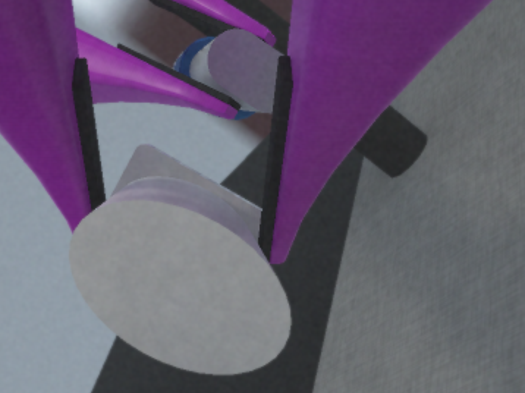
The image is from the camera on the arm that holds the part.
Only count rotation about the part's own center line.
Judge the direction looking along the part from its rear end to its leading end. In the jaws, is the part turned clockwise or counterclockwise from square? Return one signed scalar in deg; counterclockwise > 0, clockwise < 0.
-30

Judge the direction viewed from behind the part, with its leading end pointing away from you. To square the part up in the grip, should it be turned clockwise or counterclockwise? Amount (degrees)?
counterclockwise, 30 degrees

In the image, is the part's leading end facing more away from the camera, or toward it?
away

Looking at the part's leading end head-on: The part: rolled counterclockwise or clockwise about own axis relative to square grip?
counterclockwise

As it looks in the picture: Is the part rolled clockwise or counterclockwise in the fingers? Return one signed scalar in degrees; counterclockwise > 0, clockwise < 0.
-30
